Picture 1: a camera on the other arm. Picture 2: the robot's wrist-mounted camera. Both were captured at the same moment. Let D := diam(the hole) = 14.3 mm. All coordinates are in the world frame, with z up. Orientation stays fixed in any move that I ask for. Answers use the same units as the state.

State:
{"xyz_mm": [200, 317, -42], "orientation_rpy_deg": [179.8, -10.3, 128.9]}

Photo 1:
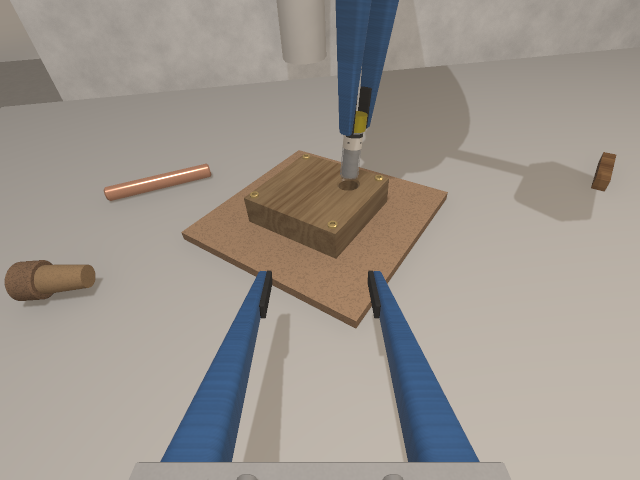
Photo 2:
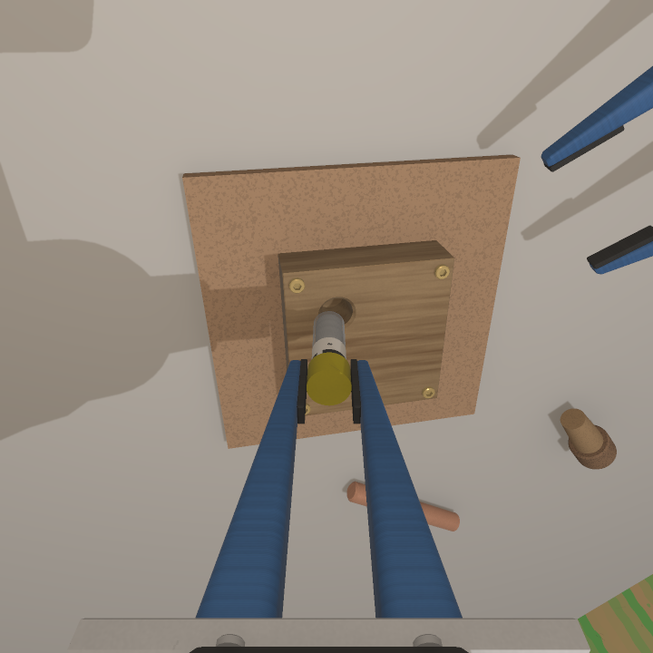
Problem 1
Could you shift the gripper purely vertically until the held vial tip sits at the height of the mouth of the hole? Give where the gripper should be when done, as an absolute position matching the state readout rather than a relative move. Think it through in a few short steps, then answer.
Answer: Now at [200, 317, -42]
Move by [0, 0, -4]
x: 200 + 0 = 200
y: 317 + 0 = 317
z: -42 - 4 = -46
So: [200, 317, -46]
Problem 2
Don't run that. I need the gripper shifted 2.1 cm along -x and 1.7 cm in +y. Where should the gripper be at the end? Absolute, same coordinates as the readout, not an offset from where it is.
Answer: [179, 334, -42]
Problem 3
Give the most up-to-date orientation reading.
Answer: [179.8, -10.3, 128.9]
